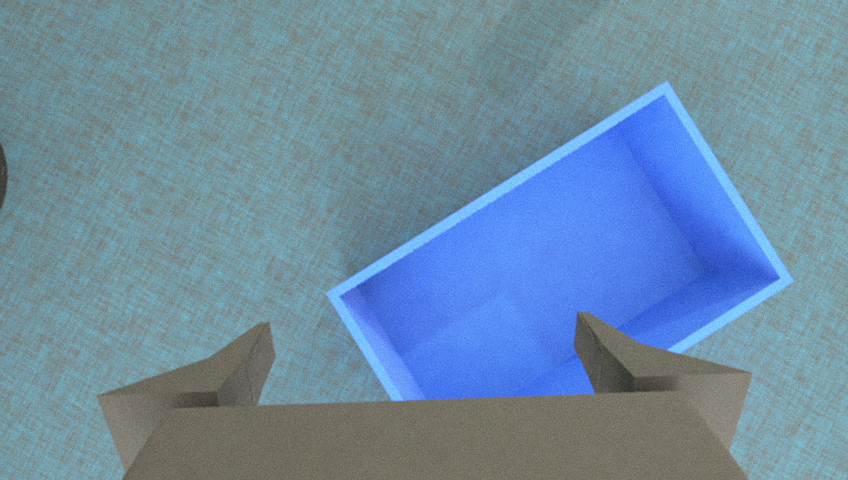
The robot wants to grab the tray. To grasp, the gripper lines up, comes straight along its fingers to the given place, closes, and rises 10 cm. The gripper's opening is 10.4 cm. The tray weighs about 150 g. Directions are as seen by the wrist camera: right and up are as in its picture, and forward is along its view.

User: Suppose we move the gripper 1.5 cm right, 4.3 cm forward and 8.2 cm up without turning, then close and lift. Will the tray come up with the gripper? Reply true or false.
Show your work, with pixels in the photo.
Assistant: Open fingertips: (337, 129) and (578, 121)
Their height above the table: 5.4 cm
Way in: a finger hits the tray at (582, 141).
Answer: false
